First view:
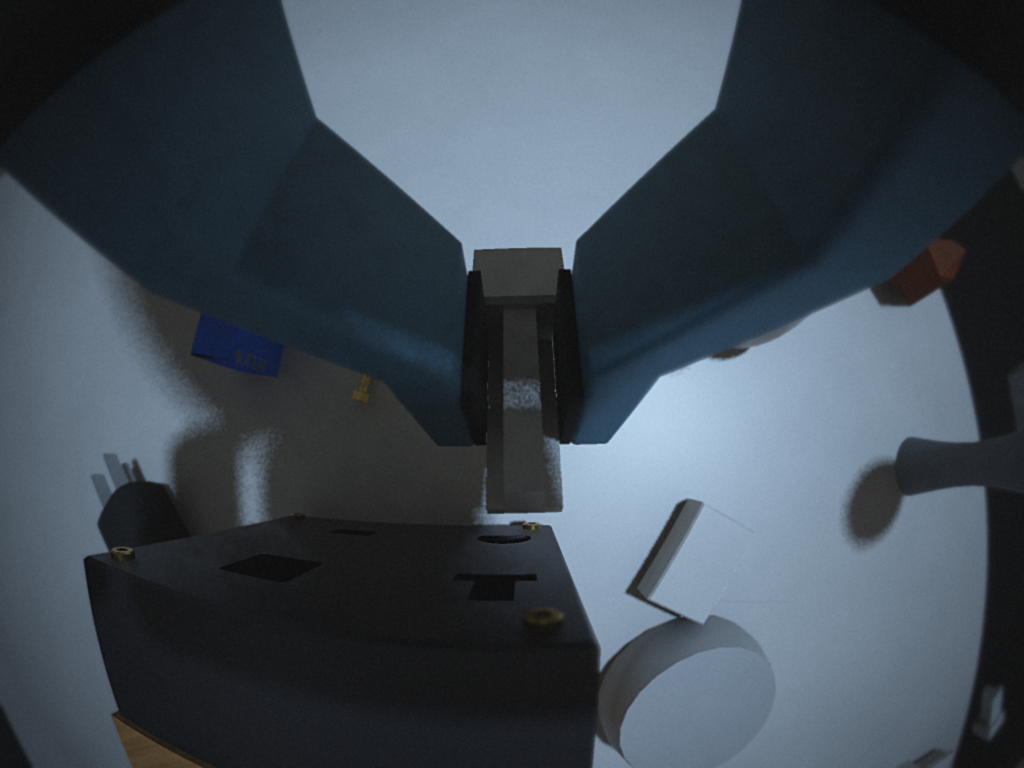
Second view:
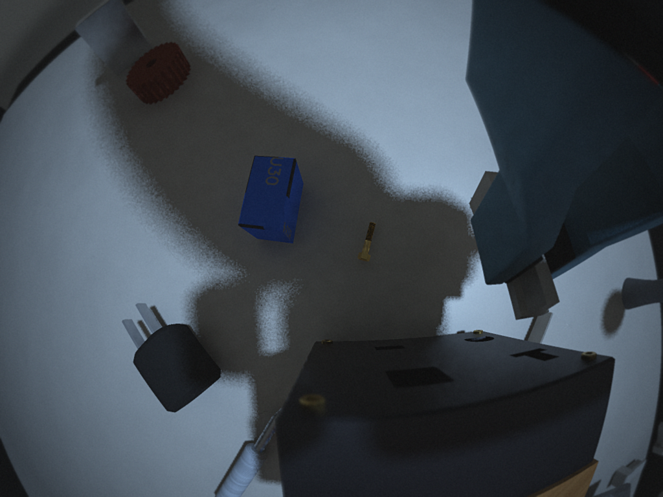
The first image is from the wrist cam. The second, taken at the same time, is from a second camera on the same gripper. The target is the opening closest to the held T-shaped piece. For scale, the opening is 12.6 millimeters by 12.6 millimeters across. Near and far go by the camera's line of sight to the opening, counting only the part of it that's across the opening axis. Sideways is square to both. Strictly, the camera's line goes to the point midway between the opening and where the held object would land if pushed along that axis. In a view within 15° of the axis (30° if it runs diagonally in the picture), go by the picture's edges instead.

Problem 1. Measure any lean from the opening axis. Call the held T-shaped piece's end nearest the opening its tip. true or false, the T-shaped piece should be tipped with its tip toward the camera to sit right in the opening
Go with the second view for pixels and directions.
false
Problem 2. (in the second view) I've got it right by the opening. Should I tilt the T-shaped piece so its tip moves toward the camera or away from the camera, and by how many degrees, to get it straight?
Tip away from the camera, 16°
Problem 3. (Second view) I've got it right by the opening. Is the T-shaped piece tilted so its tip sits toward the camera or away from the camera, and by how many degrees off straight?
Tip toward the camera, 16°
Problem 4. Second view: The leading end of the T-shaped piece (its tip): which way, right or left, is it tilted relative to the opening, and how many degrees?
Right, 15°
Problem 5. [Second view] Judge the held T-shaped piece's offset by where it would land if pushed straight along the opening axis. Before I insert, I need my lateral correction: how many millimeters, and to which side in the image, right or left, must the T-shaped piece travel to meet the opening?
0.6 mm, left
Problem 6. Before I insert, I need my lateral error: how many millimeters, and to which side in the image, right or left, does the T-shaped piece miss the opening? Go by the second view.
0.6 mm, right
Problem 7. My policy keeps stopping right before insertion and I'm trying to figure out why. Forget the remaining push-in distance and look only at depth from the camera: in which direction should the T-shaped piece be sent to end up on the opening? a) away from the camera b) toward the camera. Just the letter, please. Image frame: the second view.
b
